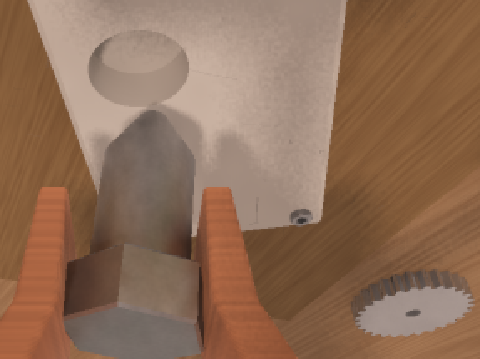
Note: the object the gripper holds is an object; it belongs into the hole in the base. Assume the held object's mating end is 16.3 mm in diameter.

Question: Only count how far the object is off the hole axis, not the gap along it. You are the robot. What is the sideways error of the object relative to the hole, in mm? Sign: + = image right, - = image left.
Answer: +2.2 mm

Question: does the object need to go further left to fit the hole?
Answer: yes

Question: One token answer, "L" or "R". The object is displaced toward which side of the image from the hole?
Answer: R

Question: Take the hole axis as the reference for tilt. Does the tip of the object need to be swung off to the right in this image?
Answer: No.

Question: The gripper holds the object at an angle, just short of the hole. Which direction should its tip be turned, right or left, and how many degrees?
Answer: Left, 7 degrees

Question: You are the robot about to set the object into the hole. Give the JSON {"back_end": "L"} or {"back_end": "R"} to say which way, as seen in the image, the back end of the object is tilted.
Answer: {"back_end": "L"}

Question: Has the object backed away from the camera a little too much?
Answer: Yes

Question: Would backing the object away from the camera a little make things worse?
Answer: Yes

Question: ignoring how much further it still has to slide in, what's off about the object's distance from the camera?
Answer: it's too far

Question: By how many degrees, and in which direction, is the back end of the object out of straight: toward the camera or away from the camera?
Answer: 3°, away from the camera
